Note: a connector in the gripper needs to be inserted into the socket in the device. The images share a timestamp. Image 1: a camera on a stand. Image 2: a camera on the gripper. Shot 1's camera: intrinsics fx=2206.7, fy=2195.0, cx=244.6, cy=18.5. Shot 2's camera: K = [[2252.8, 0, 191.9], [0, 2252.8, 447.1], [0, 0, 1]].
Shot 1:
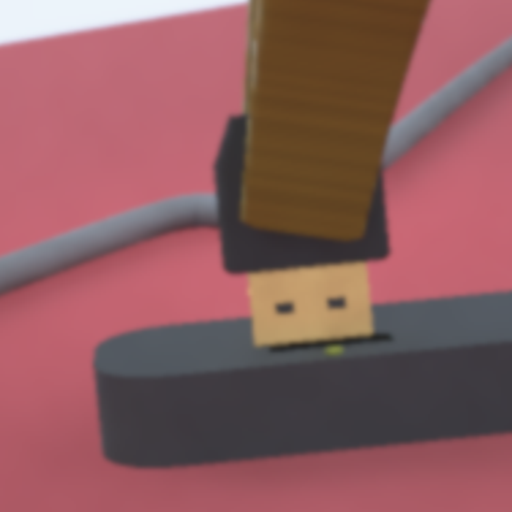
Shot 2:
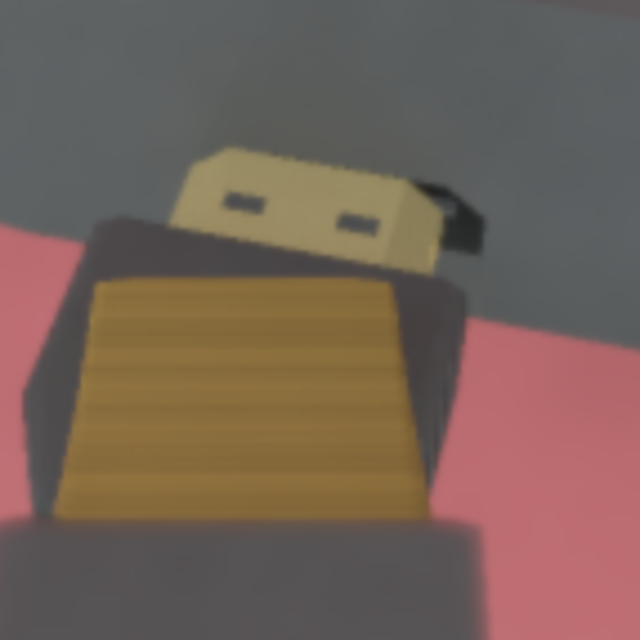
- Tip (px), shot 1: (313, 338)
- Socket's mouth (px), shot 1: (330, 341)
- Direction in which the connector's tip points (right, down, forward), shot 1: [0.09, 1.00, 0.00]
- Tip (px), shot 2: (316, 191)
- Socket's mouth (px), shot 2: (353, 201)
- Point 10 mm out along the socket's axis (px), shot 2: (312, 341)
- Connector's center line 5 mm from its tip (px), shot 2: (296, 253)
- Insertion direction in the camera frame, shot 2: [0.26, -0.79, 0.55]
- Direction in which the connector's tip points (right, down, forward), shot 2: [0.26, -0.73, 0.63]
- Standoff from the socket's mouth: 0.4 mm
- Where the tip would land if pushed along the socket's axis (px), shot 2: (318, 187)
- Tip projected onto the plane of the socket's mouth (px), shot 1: (313, 341)

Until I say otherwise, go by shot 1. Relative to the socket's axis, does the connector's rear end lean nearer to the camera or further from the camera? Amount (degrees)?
6° further

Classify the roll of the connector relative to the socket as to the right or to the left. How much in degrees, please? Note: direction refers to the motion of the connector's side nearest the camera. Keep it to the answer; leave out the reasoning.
0°

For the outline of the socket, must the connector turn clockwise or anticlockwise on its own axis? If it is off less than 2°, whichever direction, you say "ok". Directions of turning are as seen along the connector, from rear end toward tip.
ok

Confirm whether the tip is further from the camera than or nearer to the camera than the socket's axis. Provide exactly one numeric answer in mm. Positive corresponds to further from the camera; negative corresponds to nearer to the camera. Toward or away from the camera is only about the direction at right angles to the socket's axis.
0.5
